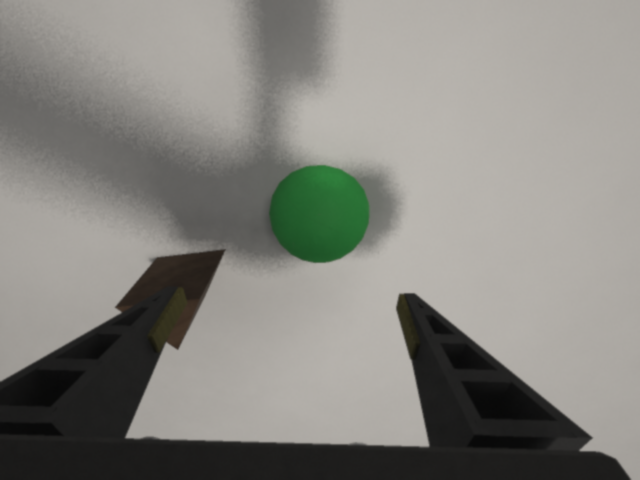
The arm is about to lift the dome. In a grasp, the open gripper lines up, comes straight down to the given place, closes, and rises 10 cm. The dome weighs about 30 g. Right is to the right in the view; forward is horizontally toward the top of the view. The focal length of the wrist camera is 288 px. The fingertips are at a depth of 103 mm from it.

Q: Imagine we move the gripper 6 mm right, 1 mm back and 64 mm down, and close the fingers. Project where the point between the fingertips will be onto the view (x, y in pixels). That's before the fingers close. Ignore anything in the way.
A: [314, 217]

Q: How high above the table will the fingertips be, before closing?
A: 9 mm

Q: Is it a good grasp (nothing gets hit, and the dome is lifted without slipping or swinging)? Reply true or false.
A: true
